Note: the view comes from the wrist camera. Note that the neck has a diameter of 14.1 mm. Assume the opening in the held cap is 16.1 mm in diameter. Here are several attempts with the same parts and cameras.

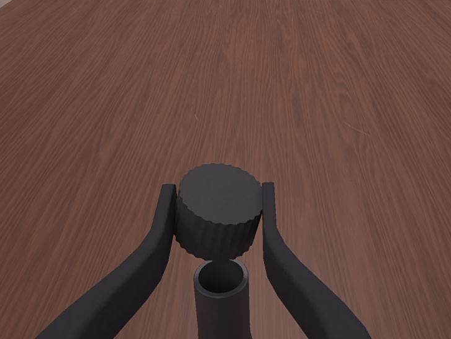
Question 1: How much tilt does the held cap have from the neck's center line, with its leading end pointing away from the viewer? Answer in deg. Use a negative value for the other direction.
7.2
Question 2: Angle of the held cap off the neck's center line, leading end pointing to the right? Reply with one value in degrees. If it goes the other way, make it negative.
-12.3
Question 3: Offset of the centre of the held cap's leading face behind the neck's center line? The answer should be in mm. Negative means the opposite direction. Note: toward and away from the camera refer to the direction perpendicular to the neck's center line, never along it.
3.9
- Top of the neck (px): (221, 275)
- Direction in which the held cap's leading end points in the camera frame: [-0.24, 0.81, 0.53]

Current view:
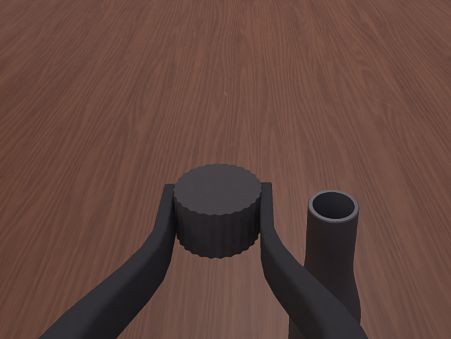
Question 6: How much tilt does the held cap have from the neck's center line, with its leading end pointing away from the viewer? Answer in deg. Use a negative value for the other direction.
-1.5
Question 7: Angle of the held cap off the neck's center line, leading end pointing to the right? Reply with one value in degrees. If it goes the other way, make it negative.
-1.8
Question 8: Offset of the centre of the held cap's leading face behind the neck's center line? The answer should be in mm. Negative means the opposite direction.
-12.8
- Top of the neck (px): (333, 205)
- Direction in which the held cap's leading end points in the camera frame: [-0.05, 0.89, 0.46]

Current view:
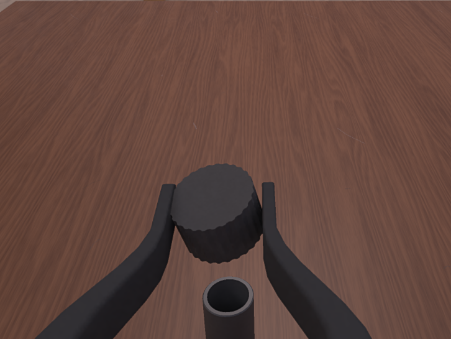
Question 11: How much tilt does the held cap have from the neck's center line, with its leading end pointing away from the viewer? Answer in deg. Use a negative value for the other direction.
9.1
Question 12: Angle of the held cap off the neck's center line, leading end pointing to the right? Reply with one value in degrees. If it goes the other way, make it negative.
13.3
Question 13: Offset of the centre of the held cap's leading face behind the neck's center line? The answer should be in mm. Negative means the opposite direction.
-0.3
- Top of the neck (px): (228, 295)
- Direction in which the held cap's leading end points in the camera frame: [0.19, 0.76, 0.62]

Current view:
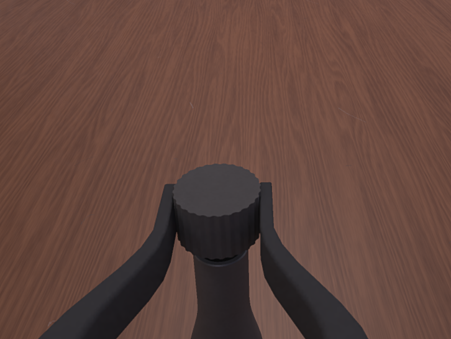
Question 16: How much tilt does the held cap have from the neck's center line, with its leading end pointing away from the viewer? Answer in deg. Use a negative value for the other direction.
0.0
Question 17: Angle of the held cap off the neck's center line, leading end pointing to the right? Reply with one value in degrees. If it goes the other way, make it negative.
0.0
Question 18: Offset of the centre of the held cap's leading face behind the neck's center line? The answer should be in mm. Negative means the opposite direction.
0.0
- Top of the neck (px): (220, 245)
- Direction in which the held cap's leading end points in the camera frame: [-0.02, 0.88, 0.48]

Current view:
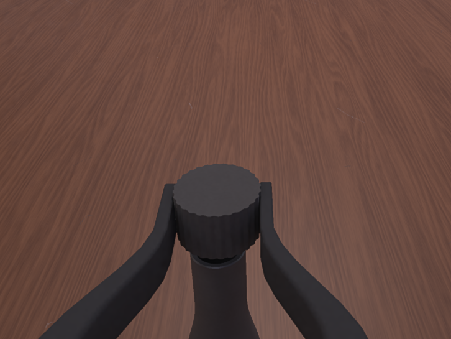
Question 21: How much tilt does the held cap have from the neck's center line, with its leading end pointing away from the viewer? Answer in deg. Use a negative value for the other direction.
0.0
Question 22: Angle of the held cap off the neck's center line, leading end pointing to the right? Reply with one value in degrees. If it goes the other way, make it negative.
-0.1
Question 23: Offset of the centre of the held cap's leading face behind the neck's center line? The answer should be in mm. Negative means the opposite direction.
0.4
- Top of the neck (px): (217, 247)
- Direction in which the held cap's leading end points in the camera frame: [-0.02, 0.88, 0.48]

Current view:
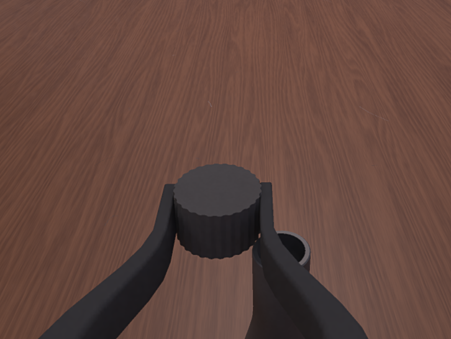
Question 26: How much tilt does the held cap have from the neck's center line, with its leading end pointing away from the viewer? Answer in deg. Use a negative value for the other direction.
-0.1
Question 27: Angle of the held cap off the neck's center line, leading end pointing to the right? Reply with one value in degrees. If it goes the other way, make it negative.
-1.4
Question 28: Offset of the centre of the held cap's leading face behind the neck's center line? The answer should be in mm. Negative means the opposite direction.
7.3
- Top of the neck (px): (281, 249)
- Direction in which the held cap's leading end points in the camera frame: [-0.04, 0.88, 0.48]

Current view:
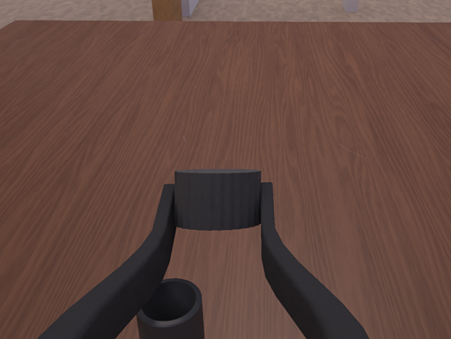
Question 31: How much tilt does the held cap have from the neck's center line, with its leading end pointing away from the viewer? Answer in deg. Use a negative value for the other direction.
-27.6
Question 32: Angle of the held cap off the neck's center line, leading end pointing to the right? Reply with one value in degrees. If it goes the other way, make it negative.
-4.9
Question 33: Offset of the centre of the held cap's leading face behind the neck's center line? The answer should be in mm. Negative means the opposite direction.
15.5
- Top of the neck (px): (168, 300)
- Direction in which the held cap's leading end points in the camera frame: [0.00, 1.00, -0.06]

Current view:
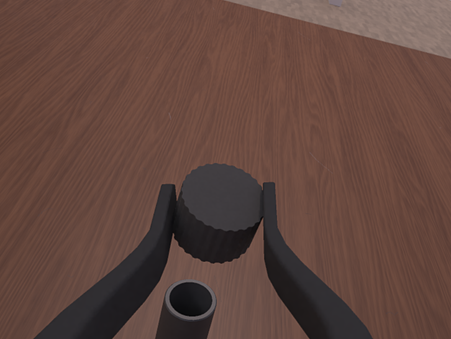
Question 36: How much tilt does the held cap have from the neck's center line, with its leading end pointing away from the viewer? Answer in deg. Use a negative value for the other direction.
10.1
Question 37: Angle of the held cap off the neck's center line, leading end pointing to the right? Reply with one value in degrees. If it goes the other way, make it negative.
-4.1
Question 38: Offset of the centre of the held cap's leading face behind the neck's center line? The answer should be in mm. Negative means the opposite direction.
2.1
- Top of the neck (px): (191, 298)
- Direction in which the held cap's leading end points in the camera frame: [-0.32, 0.74, 0.59]
